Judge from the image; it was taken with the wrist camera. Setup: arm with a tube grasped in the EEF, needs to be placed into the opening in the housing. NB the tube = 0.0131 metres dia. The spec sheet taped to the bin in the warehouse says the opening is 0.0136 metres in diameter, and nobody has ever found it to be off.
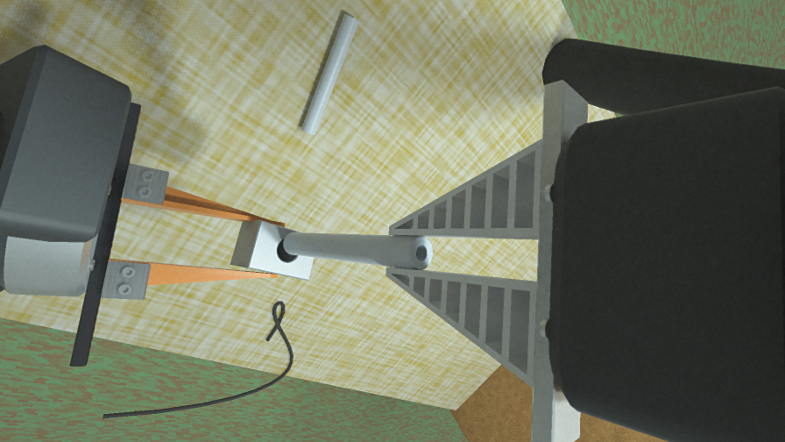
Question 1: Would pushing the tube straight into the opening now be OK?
No. Move the tube 4.1 mm toward the bottom of the picture and 2.8 mm nearer to the camera. Then guide it straight in.
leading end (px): [293, 243]
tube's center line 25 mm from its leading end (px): [315, 245]
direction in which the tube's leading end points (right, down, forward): [-0.67, 0.01, 0.74]
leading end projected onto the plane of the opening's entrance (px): [293, 243]
